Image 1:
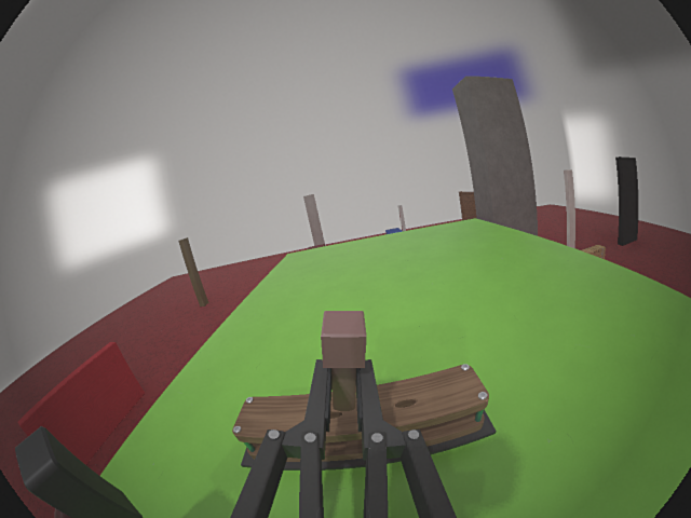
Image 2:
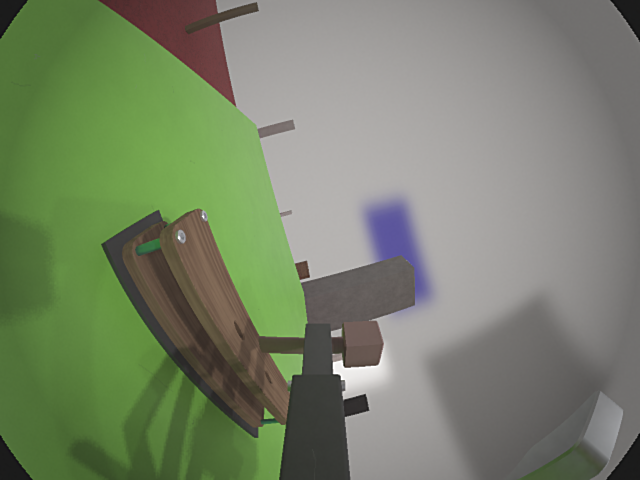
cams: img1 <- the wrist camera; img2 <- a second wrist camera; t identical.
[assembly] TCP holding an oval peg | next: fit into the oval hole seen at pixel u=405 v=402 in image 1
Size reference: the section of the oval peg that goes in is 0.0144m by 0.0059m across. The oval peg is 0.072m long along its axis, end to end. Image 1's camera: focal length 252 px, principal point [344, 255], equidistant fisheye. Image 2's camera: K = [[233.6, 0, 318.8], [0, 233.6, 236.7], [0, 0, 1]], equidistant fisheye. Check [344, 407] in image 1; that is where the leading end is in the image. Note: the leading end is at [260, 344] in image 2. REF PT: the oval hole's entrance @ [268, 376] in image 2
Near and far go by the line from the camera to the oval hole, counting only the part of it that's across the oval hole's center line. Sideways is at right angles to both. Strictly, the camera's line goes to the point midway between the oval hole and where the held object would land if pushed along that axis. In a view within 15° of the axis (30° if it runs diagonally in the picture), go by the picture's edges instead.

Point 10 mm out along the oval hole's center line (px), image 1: [404, 393]
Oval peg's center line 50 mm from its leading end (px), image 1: [343, 354]
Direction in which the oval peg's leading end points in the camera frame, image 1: [0.00, 0.93, 0.37]
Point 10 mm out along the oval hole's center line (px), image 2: [281, 374]
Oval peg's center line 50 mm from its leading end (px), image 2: [343, 345]
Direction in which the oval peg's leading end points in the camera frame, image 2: [-1.00, 0.02, 0.01]
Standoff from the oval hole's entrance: 9.9 mm
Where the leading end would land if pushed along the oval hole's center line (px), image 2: [246, 347]
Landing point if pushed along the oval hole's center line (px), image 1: [347, 416]
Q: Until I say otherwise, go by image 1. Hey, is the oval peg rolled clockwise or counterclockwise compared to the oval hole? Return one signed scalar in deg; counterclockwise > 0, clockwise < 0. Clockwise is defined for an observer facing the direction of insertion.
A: -1
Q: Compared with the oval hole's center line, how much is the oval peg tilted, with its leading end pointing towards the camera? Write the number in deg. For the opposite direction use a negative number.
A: -8
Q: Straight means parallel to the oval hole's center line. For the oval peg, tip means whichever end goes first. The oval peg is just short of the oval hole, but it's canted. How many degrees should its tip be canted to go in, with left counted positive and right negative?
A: -11°
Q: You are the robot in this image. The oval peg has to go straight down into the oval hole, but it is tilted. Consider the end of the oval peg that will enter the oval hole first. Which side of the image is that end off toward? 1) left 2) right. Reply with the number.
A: 1
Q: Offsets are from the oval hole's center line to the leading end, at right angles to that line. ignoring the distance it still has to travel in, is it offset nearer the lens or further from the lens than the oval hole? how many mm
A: nearer the lens, 1.6 mm
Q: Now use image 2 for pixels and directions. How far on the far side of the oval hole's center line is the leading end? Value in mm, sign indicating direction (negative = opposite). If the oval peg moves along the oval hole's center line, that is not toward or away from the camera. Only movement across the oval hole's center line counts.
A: -33.0
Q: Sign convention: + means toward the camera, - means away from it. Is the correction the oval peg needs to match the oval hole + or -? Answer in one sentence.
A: The correction is -.
